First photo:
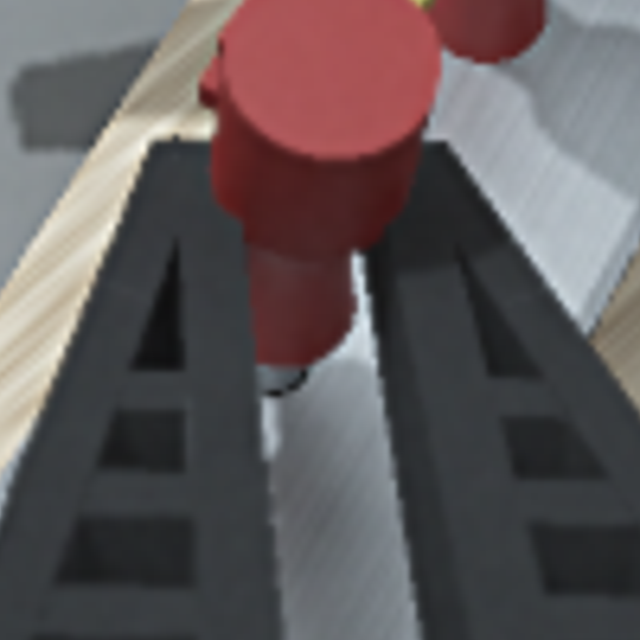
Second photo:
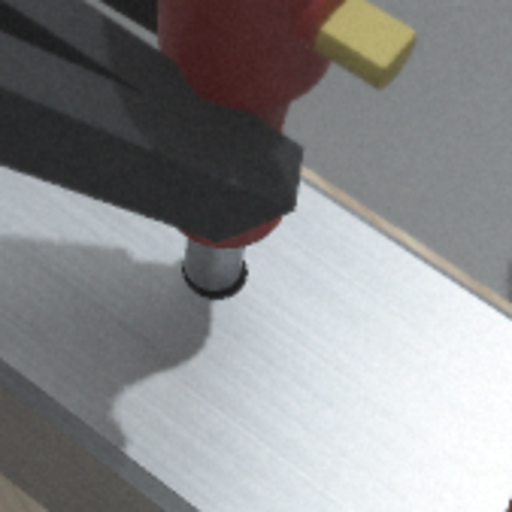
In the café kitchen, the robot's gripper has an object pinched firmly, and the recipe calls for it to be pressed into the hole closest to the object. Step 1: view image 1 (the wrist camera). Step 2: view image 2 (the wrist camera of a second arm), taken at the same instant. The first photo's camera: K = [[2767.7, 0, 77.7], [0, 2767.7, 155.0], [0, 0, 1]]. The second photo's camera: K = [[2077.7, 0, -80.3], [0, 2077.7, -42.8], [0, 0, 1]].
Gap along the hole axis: 0.4 mm
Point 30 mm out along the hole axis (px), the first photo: [315, 150]
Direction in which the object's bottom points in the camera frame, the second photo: [0.04, 0.60, 0.80]
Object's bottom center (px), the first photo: [272, 361]
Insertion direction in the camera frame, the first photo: [-0.01, 0.42, 0.91]
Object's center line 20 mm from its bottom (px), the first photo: [298, 230]
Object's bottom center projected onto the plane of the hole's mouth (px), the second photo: [212, 268]
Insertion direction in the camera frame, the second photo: [0.04, 0.60, 0.80]
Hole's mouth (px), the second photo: [215, 270]
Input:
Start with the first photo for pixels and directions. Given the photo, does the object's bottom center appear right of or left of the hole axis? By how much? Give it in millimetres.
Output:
0.1 mm left
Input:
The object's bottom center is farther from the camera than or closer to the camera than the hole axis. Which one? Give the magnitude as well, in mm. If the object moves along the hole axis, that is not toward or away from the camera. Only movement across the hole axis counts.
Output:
0.2 mm closer
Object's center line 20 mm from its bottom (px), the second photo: [235, 108]
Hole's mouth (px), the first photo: [273, 360]
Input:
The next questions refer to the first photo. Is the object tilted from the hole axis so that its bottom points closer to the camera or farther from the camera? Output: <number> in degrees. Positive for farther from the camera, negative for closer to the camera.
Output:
0.0
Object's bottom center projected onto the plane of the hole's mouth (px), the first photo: [271, 364]
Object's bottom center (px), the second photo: [212, 266]
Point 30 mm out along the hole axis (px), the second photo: [251, 20]
